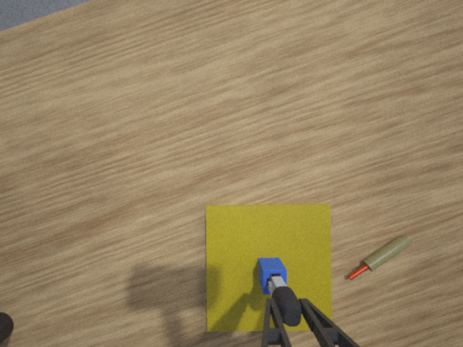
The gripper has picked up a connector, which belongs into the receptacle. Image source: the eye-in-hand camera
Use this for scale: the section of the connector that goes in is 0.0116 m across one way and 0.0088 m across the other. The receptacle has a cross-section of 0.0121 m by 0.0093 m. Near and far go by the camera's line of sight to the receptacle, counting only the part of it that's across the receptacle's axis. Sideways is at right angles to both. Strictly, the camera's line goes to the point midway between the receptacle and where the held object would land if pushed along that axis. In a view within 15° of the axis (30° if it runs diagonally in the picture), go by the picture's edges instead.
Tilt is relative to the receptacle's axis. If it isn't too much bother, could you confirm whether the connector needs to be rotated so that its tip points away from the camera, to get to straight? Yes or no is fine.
Yes
